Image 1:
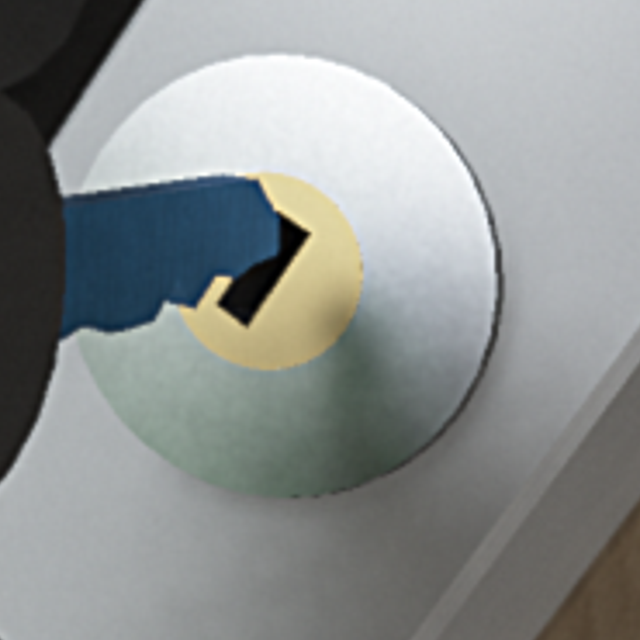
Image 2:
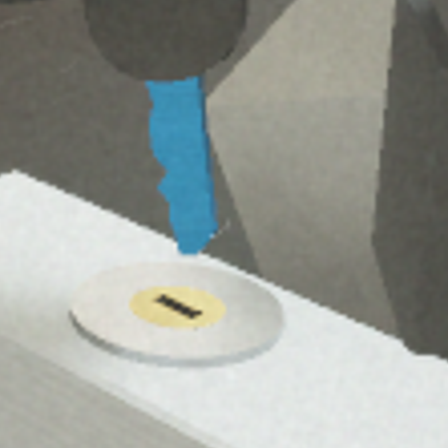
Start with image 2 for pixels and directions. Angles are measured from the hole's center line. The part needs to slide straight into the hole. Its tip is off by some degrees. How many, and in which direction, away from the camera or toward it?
9 degrees, toward the camera.
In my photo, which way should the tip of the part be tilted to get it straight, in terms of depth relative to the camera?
Away from the camera
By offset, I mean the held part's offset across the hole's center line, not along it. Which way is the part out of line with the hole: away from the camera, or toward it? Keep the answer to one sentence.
It is out of line toward the camera.
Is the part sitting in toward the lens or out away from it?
in
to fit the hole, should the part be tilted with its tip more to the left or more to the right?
left
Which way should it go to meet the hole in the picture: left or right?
Left
